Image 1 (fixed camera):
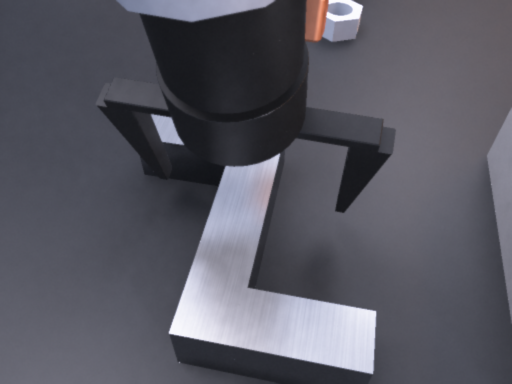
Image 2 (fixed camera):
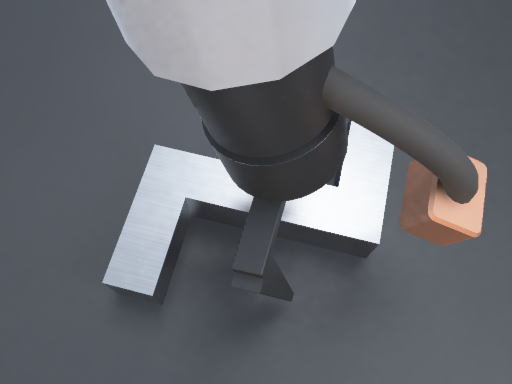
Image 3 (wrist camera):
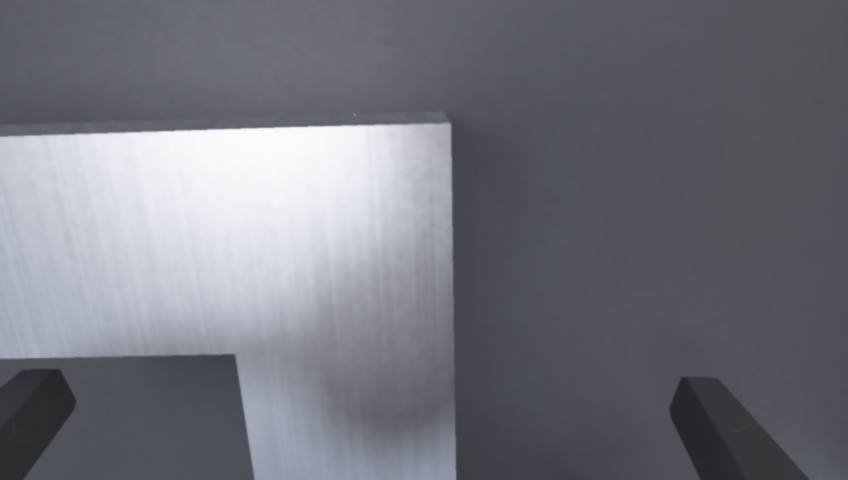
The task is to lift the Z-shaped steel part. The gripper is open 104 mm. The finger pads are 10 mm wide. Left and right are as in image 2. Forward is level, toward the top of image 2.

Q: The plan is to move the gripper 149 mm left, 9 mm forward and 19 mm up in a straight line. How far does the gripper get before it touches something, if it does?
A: About 68 mm
